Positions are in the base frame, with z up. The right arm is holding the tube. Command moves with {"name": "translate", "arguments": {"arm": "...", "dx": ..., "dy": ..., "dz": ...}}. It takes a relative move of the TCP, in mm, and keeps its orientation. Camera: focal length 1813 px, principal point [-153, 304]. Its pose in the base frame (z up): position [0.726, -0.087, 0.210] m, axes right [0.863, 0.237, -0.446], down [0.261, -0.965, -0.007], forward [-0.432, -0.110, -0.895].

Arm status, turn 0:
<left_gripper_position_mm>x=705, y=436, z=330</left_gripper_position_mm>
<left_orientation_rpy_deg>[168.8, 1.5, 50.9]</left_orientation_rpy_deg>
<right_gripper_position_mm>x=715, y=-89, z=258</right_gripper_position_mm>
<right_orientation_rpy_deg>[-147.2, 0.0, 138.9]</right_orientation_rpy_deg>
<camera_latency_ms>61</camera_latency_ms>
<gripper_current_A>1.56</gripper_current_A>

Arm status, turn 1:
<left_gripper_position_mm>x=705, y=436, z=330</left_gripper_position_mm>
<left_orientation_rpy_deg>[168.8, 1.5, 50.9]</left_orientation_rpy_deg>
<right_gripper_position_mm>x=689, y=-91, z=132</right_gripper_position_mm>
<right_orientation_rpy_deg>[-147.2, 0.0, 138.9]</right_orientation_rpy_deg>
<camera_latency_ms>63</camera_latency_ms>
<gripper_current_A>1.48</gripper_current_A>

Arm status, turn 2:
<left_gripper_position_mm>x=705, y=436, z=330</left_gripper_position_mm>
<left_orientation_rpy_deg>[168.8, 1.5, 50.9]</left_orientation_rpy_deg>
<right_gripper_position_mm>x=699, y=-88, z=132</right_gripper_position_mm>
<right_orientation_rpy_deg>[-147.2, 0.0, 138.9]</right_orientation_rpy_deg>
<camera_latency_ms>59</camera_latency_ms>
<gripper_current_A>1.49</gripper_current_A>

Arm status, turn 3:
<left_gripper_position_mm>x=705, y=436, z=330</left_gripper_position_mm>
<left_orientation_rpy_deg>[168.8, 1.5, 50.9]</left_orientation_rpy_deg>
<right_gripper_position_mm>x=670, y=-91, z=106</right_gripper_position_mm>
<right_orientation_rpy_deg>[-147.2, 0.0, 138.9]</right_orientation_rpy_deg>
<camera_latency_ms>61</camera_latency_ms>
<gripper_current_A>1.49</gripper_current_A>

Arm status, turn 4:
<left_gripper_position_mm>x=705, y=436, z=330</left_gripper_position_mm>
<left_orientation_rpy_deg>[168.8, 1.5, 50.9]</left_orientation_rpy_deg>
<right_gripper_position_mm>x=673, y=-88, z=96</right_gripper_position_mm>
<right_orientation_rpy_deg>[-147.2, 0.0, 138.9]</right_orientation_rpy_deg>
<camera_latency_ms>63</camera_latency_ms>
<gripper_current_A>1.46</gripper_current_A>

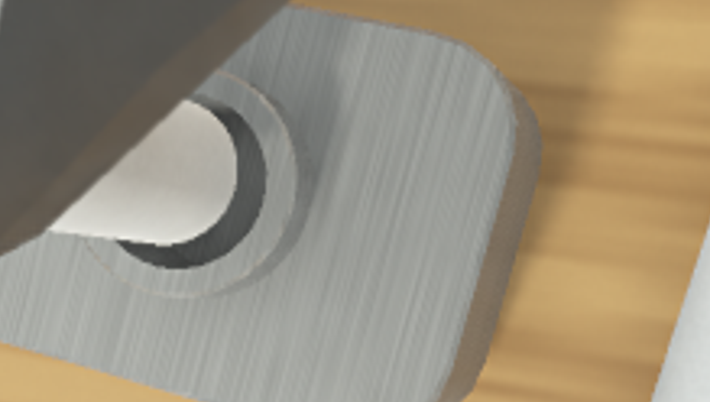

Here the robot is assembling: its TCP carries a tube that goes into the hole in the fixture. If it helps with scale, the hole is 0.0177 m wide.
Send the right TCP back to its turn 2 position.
{"name": "translate", "arguments": {"arm": "right", "dx": 26, "dy": 0, "dz": 36}}

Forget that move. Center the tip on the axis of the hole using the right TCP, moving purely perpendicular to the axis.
{"name": "translate", "arguments": {"arm": "right", "dx": -2, "dy": -1, "dz": 0}}

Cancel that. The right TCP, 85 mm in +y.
{"name": "translate", "arguments": {"arm": "right", "dx": 0, "dy": 85, "dz": 0}}
